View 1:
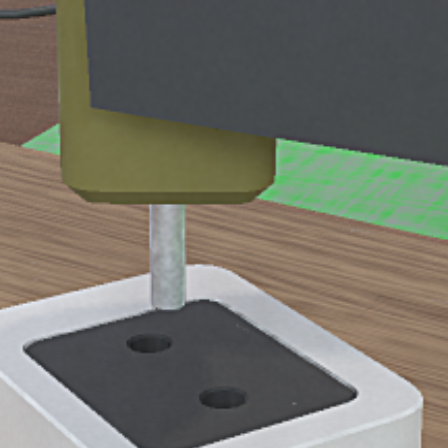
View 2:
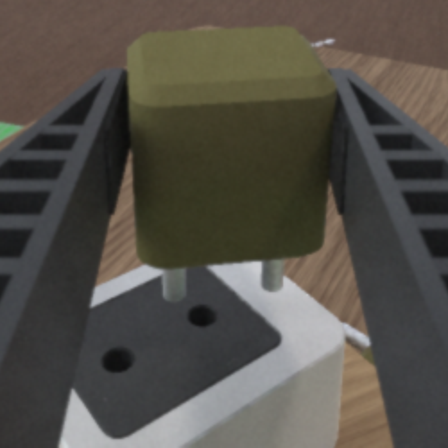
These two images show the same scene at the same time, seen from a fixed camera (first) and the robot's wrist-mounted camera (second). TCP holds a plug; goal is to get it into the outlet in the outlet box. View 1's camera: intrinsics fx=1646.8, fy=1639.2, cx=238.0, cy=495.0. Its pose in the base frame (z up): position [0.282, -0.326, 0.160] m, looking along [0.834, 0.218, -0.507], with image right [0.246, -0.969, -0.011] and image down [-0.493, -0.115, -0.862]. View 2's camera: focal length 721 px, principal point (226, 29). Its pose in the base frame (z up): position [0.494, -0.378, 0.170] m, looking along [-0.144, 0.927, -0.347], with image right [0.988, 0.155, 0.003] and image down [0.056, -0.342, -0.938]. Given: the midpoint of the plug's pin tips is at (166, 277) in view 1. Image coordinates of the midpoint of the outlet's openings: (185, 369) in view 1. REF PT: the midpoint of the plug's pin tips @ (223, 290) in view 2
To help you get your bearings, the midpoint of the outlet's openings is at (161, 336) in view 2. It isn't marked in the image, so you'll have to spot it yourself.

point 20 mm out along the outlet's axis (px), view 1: (181, 222)
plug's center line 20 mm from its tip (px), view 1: (166, 130)
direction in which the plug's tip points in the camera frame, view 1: [-0.02, 0.86, 0.50]
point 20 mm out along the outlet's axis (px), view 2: (158, 250)
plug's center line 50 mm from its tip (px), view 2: (226, 54)
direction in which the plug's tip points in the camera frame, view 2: [-0.01, 0.93, 0.38]
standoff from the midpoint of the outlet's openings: 0.0077 m
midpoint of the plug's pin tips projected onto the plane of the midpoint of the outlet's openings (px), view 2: (223, 322)
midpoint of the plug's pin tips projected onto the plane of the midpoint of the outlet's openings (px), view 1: (168, 330)
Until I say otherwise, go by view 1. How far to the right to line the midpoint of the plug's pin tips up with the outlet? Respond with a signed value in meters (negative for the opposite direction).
0.0021
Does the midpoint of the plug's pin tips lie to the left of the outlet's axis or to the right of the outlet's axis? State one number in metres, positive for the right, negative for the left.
-0.0021
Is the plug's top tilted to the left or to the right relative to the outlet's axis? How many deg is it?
right, 2°
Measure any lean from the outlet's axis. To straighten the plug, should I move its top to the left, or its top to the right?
Top to the left
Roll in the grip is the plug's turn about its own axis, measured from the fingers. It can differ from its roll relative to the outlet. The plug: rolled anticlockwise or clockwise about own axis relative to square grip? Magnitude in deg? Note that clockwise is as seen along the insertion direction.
anticlockwise, 9°
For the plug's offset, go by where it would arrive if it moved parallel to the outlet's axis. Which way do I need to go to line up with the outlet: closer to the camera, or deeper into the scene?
Closer to the camera.
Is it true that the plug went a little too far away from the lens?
Yes
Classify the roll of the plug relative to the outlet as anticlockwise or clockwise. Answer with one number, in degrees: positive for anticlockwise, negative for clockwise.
-28
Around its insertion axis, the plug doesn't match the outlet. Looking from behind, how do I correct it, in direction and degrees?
Counter-clockwise by 28°
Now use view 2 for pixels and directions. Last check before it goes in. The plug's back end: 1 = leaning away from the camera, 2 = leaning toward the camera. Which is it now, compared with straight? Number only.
2
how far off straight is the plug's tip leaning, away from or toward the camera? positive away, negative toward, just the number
+2°
